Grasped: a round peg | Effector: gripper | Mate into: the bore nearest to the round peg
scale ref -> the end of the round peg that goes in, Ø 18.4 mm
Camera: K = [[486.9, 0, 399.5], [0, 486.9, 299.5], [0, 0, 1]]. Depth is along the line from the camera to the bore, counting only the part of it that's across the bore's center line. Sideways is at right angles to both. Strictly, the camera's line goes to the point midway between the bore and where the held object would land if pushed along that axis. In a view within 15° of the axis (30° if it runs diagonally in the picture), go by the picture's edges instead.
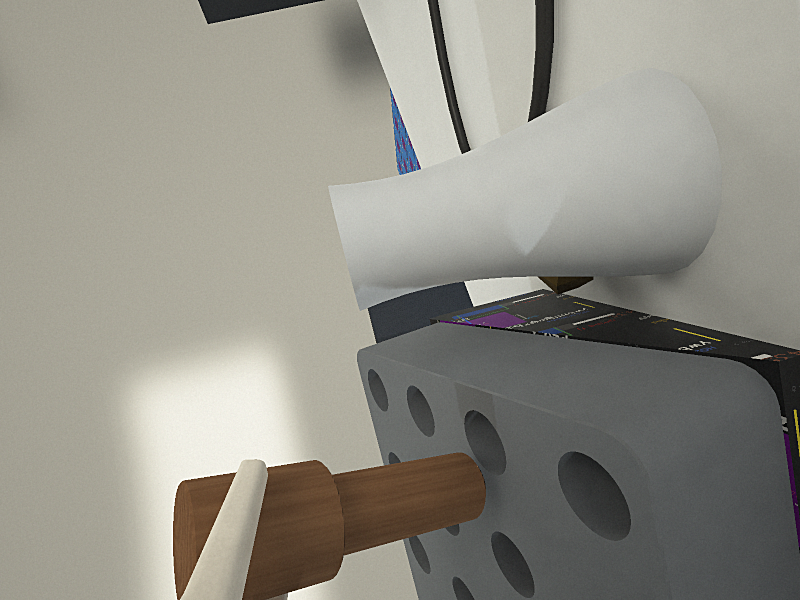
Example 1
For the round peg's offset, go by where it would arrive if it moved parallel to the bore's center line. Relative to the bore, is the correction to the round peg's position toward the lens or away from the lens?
Toward the lens
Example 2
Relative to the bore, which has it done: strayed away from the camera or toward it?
away
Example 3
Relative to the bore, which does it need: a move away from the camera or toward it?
toward
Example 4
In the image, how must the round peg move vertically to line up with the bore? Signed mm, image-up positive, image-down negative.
+8.3 mm
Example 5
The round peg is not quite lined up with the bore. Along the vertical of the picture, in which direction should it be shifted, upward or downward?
Upward
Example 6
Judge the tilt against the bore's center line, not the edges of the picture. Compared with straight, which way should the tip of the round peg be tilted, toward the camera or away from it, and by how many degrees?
Toward the camera, 15°
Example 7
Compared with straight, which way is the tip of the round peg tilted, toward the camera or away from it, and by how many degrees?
Away from the camera, 15°
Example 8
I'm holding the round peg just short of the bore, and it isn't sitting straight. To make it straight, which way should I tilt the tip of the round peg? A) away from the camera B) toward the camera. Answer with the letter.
B
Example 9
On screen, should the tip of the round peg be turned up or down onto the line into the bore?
up
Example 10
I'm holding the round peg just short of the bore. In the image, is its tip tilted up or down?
Down
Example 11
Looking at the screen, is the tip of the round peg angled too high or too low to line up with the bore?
Too low
